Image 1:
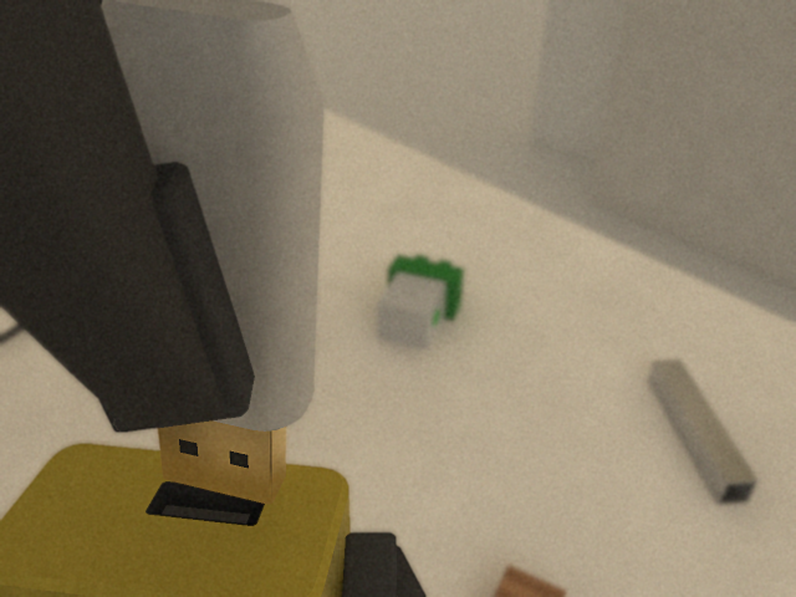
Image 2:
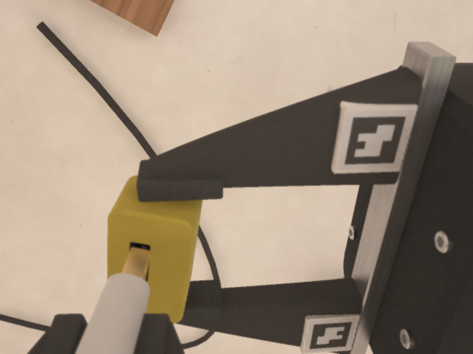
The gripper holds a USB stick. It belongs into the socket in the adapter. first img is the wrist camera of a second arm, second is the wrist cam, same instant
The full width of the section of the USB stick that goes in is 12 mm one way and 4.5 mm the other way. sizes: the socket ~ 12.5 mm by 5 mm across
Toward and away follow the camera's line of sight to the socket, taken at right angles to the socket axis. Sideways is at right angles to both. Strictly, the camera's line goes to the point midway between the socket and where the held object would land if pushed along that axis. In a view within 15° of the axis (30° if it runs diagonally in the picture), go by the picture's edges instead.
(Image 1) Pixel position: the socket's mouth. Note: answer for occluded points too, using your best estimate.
(207, 502)
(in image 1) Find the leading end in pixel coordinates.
(225, 477)
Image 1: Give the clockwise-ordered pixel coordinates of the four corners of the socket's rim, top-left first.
(163, 480), (269, 492), (256, 526), (143, 514)
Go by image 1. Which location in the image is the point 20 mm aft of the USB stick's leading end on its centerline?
(216, 322)
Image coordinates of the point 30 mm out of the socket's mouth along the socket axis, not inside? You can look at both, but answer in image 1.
(166, 259)
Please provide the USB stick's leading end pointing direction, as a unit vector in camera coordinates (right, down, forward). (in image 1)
[-0.09, 0.84, 0.54]
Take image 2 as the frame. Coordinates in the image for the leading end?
(137, 268)
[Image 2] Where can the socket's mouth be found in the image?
(139, 262)
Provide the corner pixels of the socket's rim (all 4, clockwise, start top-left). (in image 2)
(129, 241), (150, 245), (147, 282), (128, 278)
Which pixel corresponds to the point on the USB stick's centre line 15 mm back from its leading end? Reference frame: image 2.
(121, 316)
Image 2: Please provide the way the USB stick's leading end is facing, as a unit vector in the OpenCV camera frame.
[0.01, -0.45, 0.89]
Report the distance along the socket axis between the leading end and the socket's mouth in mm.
5.0 mm
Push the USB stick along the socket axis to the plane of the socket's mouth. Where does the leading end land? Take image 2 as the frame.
(143, 254)
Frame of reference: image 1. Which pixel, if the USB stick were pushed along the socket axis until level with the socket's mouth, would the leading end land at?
(230, 511)
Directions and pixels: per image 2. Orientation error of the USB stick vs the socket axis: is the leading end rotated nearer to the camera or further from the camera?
further
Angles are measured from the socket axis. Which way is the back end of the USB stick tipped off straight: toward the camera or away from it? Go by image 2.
The back end is tipped toward the camera.
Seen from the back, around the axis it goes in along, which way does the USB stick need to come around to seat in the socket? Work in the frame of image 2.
Counterclockwise
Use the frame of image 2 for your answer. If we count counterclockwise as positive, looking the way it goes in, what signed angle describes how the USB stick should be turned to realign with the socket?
4°
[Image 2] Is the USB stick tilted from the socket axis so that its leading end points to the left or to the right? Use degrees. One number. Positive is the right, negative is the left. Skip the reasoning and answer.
-1
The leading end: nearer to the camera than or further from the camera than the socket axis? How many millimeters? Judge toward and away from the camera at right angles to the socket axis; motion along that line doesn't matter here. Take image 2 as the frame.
3.0 mm nearer
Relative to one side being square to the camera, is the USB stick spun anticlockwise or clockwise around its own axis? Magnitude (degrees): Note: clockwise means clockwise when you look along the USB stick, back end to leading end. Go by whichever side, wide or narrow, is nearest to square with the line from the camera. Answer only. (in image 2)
7° anticlockwise
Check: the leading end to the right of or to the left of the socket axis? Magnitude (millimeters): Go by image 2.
0.2 mm right
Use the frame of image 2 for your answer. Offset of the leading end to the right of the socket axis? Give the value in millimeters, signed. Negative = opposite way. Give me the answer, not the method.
0.2
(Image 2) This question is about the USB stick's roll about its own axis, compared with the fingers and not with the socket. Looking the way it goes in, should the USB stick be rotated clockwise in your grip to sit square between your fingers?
No
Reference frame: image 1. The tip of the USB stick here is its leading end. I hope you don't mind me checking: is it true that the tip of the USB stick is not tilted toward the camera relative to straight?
Yes
